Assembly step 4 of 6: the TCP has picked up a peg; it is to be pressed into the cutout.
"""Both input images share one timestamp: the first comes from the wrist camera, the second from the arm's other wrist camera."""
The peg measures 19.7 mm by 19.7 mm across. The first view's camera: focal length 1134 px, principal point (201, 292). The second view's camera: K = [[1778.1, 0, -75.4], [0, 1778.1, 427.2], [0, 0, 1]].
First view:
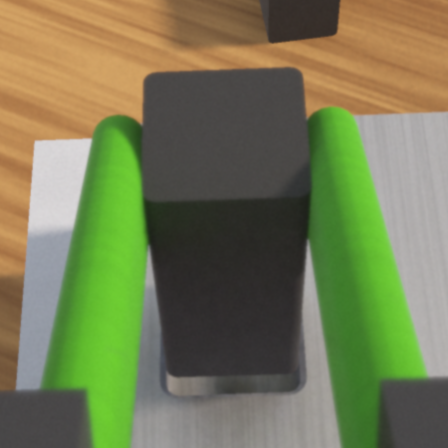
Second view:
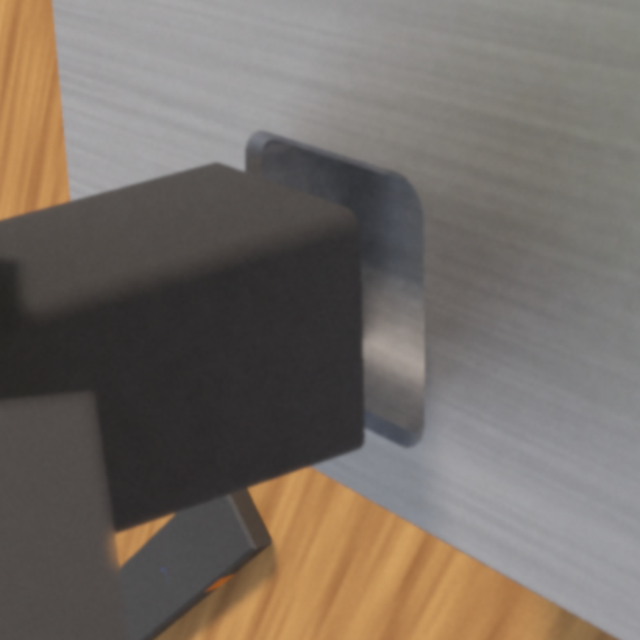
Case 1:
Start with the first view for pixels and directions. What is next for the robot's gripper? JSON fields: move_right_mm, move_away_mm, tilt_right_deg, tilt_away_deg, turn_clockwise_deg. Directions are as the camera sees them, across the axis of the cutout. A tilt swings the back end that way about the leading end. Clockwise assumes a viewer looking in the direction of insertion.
{"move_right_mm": 0.1, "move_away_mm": 0.2, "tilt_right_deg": 0, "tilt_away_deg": 0, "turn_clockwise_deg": 0}
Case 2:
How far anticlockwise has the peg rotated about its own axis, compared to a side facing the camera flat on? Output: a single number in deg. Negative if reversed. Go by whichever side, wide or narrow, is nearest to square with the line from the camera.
0
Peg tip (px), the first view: (230, 318)
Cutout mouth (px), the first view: (231, 332)
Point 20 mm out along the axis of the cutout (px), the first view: (229, 263)
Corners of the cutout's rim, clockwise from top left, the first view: (166, 278), (293, 274), (301, 389), (166, 393)
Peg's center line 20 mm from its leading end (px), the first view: (228, 246)
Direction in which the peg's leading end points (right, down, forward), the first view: [0.04, 0.51, 0.86]
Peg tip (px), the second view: (283, 302)
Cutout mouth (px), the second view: (331, 285)
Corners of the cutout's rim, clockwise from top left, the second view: (250, 137), (414, 190), (416, 443), (261, 365)
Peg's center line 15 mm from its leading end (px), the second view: (121, 352)
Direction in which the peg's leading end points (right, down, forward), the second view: [0.90, -0.28, 0.35]
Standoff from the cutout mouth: 5 mm
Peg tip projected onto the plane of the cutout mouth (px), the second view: (332, 287)
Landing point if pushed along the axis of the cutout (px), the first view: (231, 333)
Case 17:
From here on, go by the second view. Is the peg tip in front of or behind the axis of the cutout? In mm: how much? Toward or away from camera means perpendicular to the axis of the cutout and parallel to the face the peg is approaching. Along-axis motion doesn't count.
0 mm
